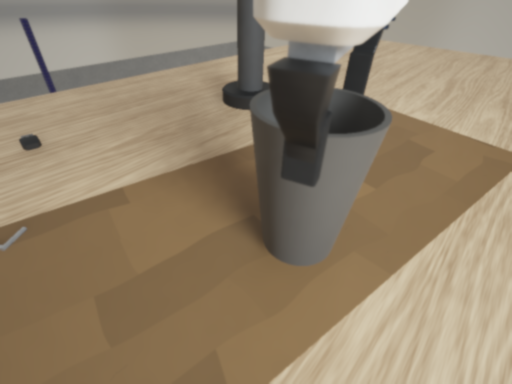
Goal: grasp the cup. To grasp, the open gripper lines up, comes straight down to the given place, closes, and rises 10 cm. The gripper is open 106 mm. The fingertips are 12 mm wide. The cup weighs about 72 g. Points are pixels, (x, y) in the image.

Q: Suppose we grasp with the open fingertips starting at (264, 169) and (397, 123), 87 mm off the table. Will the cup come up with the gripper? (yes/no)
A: yes
